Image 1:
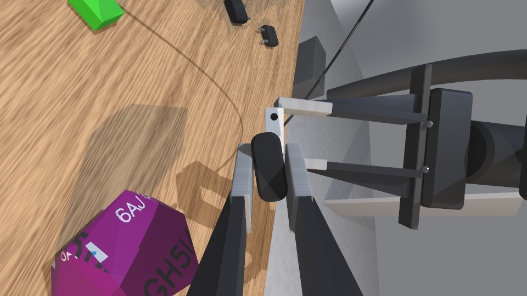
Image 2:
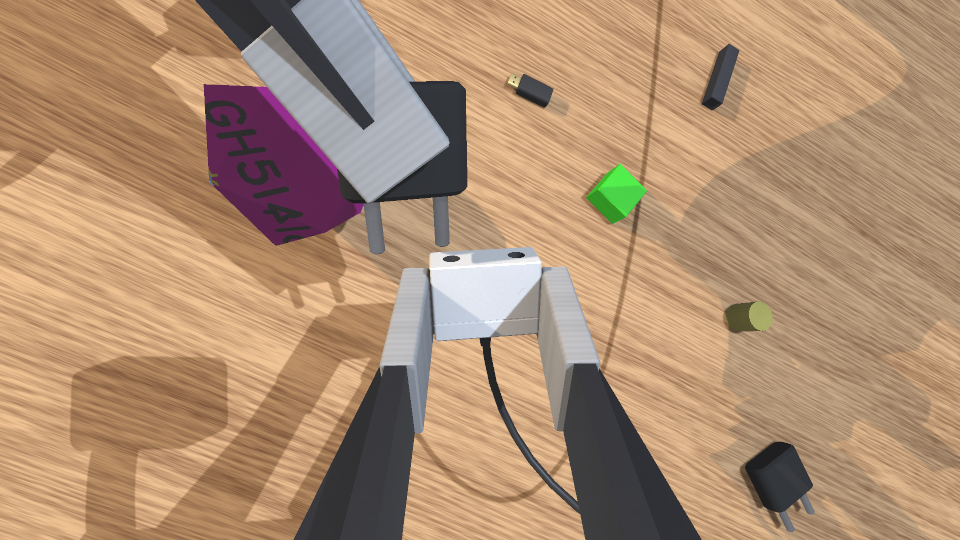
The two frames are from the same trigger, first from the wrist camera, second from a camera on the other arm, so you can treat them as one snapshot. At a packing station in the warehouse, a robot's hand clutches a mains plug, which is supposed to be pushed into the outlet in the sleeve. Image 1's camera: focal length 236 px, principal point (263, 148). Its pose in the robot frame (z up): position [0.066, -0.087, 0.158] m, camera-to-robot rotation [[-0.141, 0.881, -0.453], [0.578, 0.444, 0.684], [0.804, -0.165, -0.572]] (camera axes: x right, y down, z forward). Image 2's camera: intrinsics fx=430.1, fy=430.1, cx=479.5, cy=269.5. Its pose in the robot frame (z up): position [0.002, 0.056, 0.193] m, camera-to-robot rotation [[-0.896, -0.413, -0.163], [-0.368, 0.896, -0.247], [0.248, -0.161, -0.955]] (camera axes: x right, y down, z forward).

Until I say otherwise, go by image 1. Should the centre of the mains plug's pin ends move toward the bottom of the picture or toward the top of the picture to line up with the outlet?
Up
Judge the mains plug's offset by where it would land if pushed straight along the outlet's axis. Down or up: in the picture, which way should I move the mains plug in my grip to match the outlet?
up
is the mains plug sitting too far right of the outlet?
no
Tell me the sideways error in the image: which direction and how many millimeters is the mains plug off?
Left, 4.4 mm
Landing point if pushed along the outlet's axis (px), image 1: (267, 162)
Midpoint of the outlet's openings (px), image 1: (274, 130)
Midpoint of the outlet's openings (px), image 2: (484, 256)
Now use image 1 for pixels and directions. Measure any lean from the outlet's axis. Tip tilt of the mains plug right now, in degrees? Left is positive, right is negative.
+4°
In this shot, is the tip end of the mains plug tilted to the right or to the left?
It's tilted to the left.
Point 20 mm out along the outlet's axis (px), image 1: (273, 128)
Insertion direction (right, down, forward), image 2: [0.02, 0.92, 0.40]
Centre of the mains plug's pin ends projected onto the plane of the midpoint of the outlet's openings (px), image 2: (411, 255)
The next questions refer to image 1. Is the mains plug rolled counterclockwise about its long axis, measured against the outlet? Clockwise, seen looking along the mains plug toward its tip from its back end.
Yes
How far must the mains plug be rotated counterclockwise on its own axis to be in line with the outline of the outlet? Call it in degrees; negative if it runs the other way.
-9
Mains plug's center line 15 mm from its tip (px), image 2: (406, 198)
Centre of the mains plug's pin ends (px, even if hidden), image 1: (267, 162)
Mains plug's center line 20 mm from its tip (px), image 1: (268, 164)
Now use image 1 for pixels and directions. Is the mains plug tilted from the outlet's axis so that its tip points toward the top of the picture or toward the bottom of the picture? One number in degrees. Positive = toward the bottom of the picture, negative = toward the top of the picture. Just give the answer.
0
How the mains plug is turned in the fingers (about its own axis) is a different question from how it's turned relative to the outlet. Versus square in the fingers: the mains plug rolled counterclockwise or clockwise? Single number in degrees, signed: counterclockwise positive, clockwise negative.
9
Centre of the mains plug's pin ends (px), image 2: (410, 248)
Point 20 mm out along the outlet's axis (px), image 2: (483, 188)
